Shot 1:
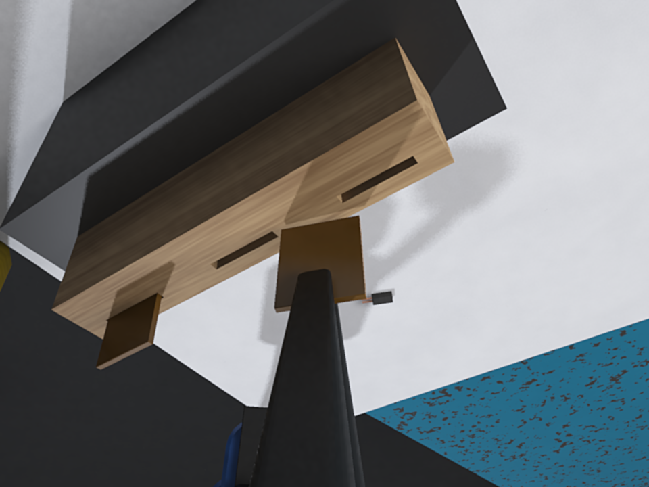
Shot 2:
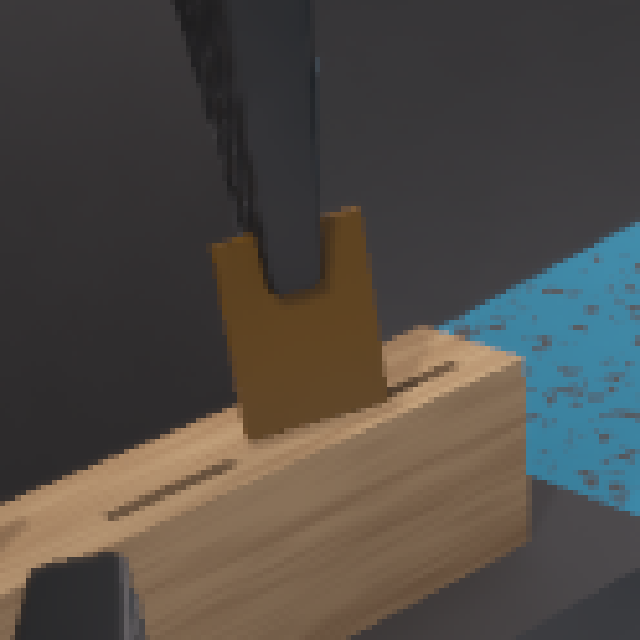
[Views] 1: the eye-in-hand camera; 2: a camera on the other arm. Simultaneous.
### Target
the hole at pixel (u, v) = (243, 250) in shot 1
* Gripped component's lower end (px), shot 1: (320, 224)
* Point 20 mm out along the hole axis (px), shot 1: (241, 300)
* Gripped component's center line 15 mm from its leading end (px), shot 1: (320, 258)
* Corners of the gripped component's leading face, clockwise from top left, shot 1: (281, 228), (359, 214), (360, 220), (283, 234)
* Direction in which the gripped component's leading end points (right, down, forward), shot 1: [0.00, -0.66, 0.75]
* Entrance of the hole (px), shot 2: (172, 489)
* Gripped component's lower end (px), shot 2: (317, 420)
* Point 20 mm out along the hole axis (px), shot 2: (157, 369)
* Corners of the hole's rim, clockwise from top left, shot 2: (100, 515), (229, 458), (242, 463), (112, 521)
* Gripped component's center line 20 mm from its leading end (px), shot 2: (297, 301)
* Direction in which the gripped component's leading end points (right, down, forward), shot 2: [0.20, 0.91, 0.36]
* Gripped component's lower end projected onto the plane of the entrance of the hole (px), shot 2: (318, 434)
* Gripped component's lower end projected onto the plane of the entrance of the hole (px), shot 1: (320, 218)
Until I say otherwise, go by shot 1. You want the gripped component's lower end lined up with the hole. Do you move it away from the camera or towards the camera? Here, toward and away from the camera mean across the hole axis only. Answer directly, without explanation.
Away
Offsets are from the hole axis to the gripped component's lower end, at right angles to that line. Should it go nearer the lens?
No
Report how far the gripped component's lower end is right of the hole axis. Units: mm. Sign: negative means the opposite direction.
24
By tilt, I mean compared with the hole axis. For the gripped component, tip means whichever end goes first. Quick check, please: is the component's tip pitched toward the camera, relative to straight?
No
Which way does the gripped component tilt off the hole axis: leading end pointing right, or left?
Right
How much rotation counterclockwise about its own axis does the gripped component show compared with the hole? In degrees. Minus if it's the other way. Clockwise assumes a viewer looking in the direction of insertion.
-20.1
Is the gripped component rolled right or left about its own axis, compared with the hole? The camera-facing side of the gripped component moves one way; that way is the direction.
Right
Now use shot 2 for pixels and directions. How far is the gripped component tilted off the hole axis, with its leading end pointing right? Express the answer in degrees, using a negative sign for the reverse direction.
4.0
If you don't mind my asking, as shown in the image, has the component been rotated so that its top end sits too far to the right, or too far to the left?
Its top end sits 4.0° too far to the left.
